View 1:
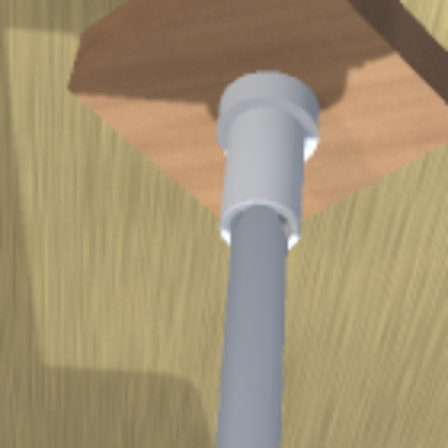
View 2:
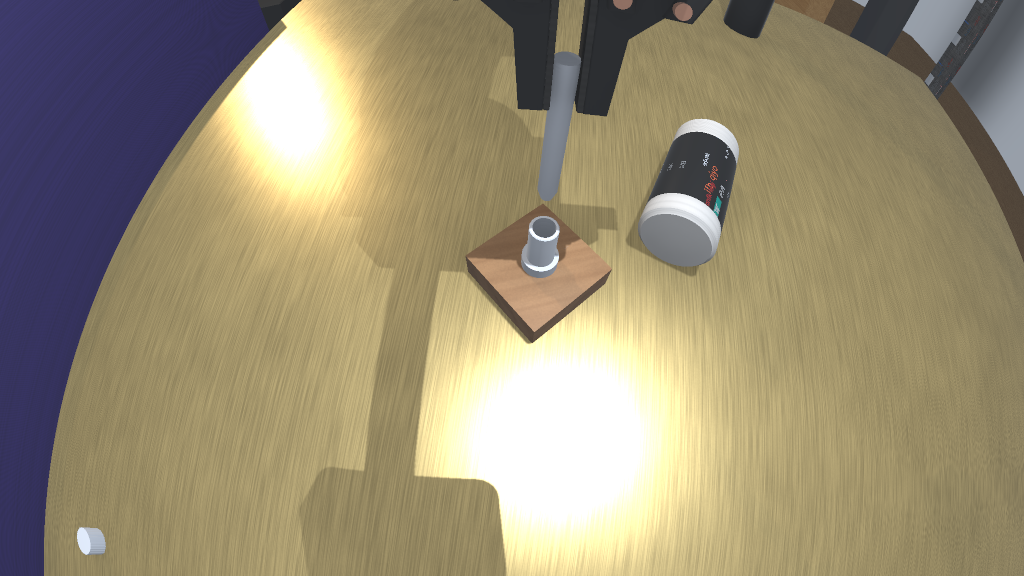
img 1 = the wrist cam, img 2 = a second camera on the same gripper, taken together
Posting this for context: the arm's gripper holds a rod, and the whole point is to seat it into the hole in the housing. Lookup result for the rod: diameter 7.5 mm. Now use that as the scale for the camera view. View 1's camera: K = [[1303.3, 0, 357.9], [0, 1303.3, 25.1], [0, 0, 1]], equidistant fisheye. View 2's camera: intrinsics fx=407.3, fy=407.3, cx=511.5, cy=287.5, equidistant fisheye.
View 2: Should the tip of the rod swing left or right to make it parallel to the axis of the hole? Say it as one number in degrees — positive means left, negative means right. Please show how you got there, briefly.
Tip at (546, 196)
50 mm back along its center line: (562, 90)
If it were straight, that would be at (560, 88)
The difference has a component of 2.5 px right
At about 3.53 px/mm, that's 2.5 / 3.53 = 0.7 mm
Its back end leans asin(0.7 / 50) = 1° that way, so its tip points left
Answer: -1

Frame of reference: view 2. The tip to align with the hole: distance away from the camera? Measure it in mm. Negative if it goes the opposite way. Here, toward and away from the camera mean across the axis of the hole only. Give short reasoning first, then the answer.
View 2: tip at (546, 196), hole at (544, 227)
View 1: tip at (260, 216), hole at (260, 230)
Let g be the gap along the axis, d the offset away from view 2's camera, and s the offset to the right in view 2
s ≈ -1.0 mm
In view 2 it looks 11.9 mm out along the axis: 0.57 g + 0.82 d = 11.9
In view 1 it looks -1.9 mm out along the axis: 0.73 g - 0.68 d + 0.06 s = -1.9
Solving: g = 6.7 mm, d = 9.9 mm
Answer: -9.9

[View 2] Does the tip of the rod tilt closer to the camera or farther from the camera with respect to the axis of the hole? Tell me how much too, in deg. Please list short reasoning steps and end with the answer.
If it were straight, the rod would be seen about 39° from end-on
It's seen about 39° from end-on
Its back end leans 39 - 39 = 0°
Answer: 0°
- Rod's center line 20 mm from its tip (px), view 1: (254, 334)
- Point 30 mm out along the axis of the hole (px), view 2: (552, 174)
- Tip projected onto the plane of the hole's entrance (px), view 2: (544, 207)
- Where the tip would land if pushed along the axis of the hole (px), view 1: (263, 181)
